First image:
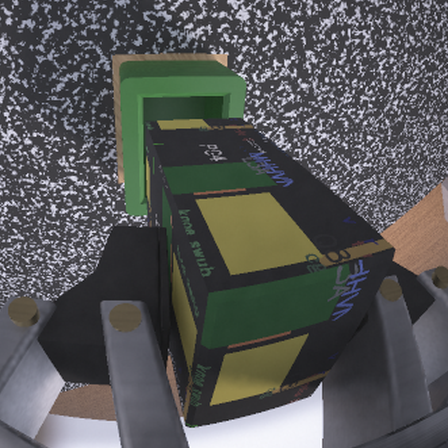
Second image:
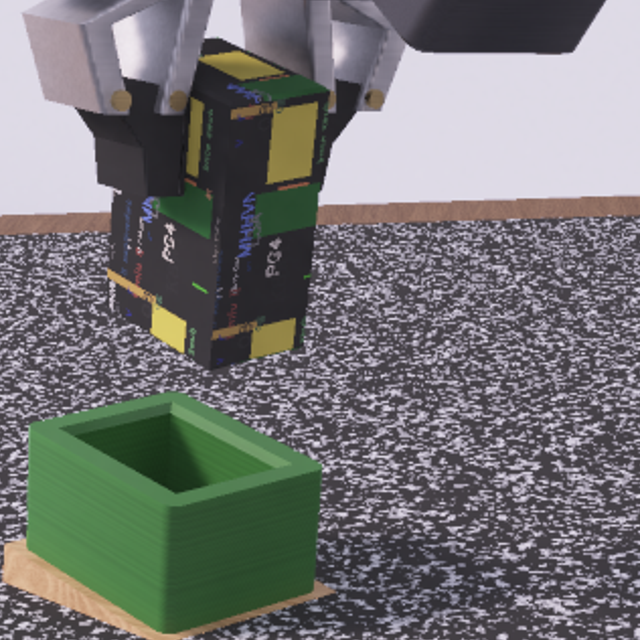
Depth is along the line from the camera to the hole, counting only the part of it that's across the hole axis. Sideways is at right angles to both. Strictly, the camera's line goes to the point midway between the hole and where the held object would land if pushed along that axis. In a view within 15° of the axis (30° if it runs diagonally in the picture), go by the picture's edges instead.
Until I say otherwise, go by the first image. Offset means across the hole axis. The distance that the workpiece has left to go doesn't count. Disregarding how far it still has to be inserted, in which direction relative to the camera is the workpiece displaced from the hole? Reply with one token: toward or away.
toward
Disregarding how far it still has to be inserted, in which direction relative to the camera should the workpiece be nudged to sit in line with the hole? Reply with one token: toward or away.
away
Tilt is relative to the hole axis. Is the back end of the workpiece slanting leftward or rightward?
It slants rightward.
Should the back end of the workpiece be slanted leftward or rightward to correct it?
It should be slanted leftward.
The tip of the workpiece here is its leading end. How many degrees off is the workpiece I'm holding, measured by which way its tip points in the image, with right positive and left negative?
-3°
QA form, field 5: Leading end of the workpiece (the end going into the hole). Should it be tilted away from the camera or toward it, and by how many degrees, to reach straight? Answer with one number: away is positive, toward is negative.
-4°
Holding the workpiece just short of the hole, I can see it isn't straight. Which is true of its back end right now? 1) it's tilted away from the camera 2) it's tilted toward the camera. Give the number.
2
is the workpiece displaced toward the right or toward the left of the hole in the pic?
toward the left
